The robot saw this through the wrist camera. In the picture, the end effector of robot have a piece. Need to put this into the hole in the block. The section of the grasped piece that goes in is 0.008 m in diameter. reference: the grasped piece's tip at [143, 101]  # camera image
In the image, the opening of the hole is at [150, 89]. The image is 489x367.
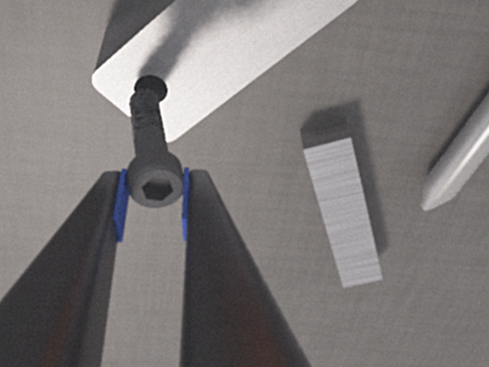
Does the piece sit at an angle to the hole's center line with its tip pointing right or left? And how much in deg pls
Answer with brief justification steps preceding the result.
Tip at [143, 101]
30 mm back along its center line: [155, 175]
If it were straight, that would be at [132, 176]
The difference has a component of 22.0 px right
At about 4.56 px/mm, that's 22.0 / 4.56 = 4.8 mm
Its rear end leans asin(4.8 / 30) = 9° that way, so its tip points left
Answer: 9 degrees left
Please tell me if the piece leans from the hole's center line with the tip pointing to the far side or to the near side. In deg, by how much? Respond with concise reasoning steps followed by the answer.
Tip at [143, 101]
30 mm back along its center line: [155, 175]
If it were straight, that would be at [132, 176]
The difference has a component of 3.9 px to the near side
At about 3.44 px/mm, that's 3.9 / 3.44 = 1.1 mm
Its rear end leans asin(1.1 / 30) = 2° that way, so its tip points to the far side
Answer: 2 degrees to the far side
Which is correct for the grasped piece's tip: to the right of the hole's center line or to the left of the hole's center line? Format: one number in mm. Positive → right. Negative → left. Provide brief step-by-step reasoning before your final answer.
Tip at [143, 101], hole at [150, 89]
Gap along the axis ≈ 5.2 mm
Pushed straight in, it lands at [145, 90]
Its miss has a component of 5.2 px left
Scale that way ≈ 3.84 px/mm
Offset = 5.2 / 3.84 = 1.4 mm
Answer: -1.4
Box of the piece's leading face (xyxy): [128, 88, 158, 113]
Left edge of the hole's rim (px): [133, 87]
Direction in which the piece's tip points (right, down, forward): [-0.18, -0.65, 0.74]
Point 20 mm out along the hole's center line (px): [144, 135]
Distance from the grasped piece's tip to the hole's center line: 1.4 mm
